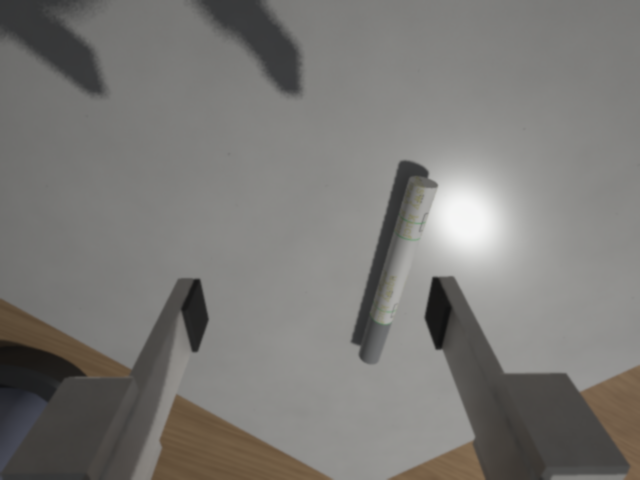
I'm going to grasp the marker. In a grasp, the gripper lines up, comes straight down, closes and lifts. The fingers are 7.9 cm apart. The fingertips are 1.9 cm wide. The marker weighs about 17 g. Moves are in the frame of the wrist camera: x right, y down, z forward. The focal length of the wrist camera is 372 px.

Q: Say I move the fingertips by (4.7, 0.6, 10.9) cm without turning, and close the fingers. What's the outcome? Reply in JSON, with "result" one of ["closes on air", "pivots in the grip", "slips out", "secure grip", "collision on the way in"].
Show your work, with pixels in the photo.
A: Open fingertips: (329, 281) and (451, 280)
Their height above the table: 0.7 cm
Way in: clear.
The fingers overlap it by 0.9 cm from their tips.
Width at the pads: 1.8 cm
Once gripped, the pads press on it head-on.
Weight: about 17 g
Center of mass: (392, 282), 0.1 cm horizontally from the middle of where it's gripped
The pads can hold that.
Answer: {"result": "secure grip"}

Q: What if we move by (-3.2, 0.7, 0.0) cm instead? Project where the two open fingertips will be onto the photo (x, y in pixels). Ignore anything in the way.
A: (115, 319) and (338, 317)

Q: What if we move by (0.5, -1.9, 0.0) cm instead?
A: (220, 245) and (442, 243)

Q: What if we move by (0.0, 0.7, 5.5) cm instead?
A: (238, 295) and (396, 294)

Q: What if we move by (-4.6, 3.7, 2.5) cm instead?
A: (115, 377) and (303, 375)

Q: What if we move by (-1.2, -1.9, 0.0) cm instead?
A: (172, 246) and (395, 245)

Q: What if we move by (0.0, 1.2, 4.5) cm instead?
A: (234, 308) and (400, 307)

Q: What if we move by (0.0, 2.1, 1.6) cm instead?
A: (217, 345) and (416, 343)

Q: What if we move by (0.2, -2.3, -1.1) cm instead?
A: (200, 233) and (442, 232)
